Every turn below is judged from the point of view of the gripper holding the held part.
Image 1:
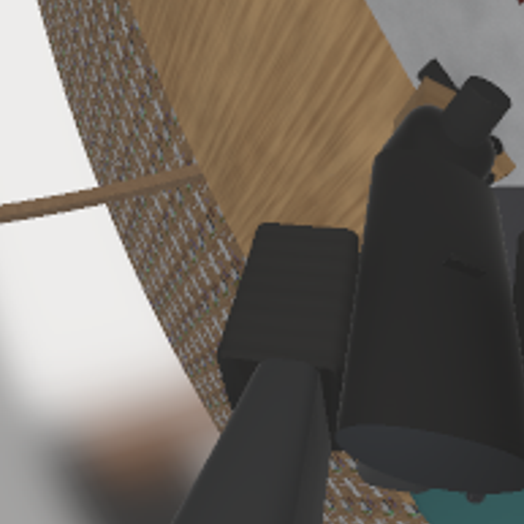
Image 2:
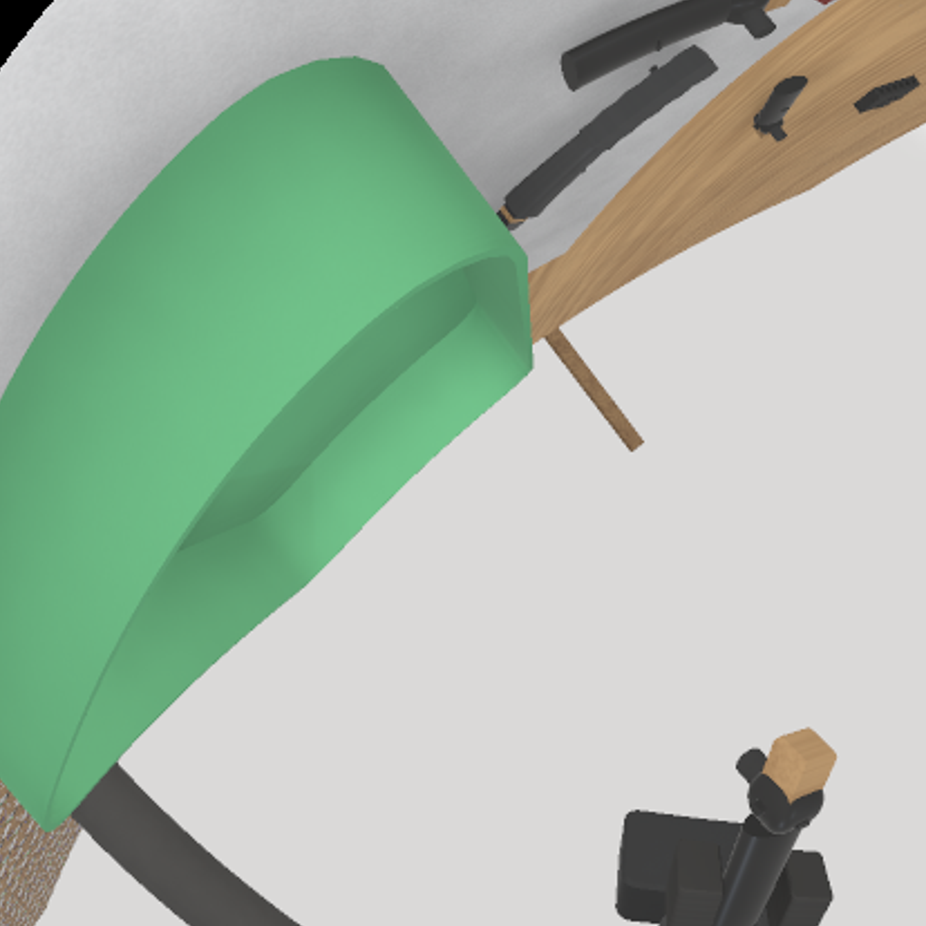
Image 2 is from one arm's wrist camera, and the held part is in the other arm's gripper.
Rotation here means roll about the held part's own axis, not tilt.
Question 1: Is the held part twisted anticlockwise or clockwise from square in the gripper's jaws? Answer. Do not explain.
clockwise

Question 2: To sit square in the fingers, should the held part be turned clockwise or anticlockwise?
anticlockwise
